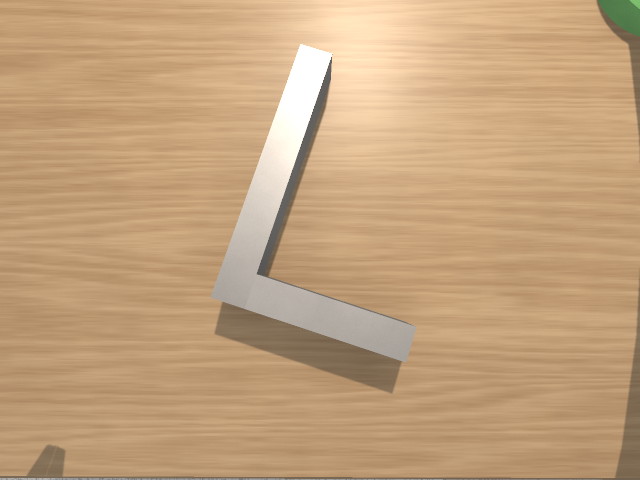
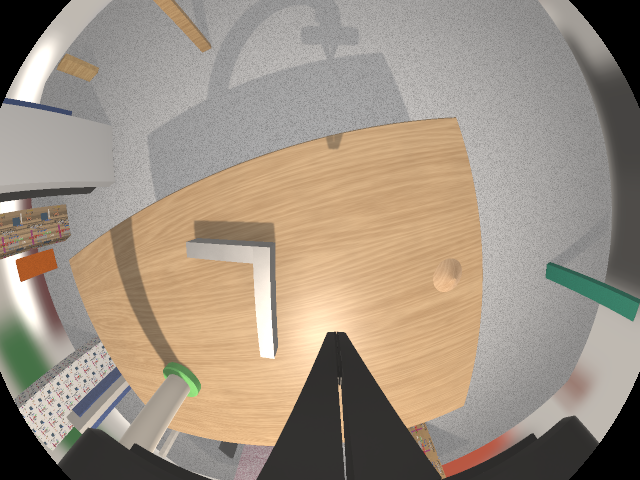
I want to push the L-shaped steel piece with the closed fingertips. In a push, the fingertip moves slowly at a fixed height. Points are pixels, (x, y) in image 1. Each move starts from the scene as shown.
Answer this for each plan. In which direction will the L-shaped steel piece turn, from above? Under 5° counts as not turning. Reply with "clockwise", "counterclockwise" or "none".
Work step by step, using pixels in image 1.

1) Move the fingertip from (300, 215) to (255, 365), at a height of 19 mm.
Center of mass: (295, 227)
Looking along the push, its line passes 1 mm left of the center of mass.
That leaves almost no lever to turn it.
Answer: none

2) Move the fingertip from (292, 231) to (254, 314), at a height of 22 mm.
Center of mass: (295, 227)
The line of the push goes through the center of mass.
That leaves almost no lever to turn it.
Answer: none

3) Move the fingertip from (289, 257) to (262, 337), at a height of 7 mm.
Center of mass: (295, 227)
Looking along the push, its line passes 2 mm left of the center of mass.
That leaves almost no lever to turn it.
Answer: none
